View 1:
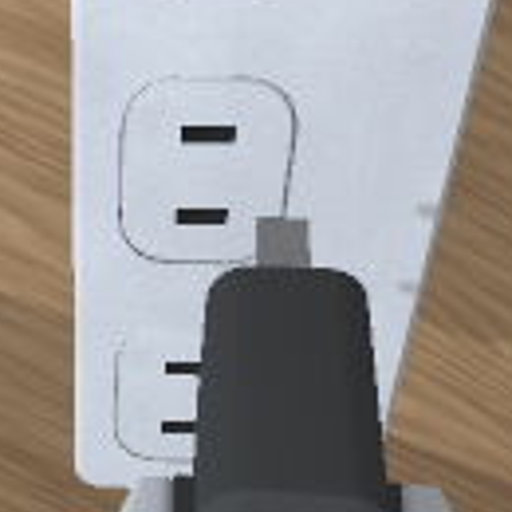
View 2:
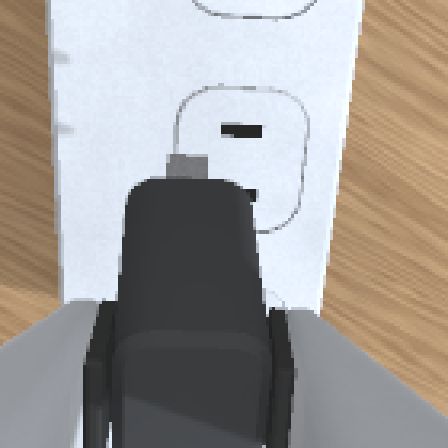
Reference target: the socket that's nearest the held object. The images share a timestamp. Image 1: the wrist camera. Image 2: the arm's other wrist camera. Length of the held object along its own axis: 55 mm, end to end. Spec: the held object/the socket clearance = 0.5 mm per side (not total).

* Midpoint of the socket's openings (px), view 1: (204, 176)
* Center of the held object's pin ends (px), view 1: (276, 262)
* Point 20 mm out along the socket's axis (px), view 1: (207, 262)
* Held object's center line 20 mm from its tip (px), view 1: (278, 362)
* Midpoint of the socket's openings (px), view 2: (239, 163)
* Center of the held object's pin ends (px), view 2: (185, 192)
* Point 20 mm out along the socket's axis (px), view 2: (240, 220)
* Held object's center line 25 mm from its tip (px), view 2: (187, 278)
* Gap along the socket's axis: 16.3 mm
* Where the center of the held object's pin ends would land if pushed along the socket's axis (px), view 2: (188, 147)
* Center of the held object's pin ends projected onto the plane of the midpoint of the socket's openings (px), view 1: (269, 193)

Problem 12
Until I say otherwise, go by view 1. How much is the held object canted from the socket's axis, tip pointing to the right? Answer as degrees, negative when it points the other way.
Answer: +2.4

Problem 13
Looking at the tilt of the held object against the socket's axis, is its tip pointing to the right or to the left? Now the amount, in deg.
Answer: 2.4° right

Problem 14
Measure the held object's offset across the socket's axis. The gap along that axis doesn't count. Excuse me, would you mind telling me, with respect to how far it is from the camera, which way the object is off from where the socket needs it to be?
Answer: Too far from the camera

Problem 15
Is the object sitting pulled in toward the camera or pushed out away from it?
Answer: Pushed out away from the camera, 3.8 mm.

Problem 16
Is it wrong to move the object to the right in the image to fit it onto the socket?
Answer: Yes

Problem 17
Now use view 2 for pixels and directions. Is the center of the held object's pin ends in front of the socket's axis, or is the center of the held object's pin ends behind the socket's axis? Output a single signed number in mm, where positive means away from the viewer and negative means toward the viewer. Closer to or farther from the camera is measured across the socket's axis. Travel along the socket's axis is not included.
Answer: -2.8

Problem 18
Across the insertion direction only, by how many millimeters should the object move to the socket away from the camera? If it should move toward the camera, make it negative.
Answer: +2.8 mm
